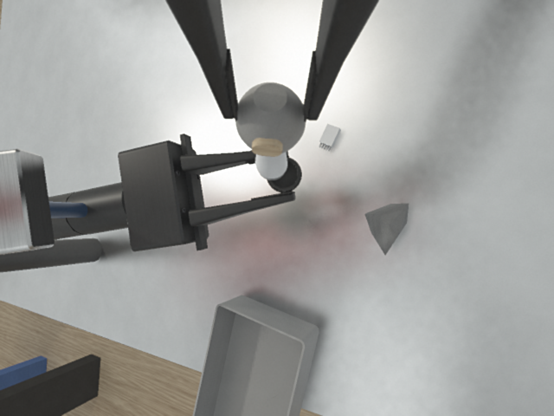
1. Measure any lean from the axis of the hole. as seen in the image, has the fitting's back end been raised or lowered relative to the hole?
it's been raised.

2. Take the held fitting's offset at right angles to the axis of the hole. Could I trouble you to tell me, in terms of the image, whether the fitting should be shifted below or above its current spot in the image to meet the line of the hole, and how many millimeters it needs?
Below, 4.1 mm

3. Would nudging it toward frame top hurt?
Yes

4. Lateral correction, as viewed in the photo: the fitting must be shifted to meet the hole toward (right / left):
Right

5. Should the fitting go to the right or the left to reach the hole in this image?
The right
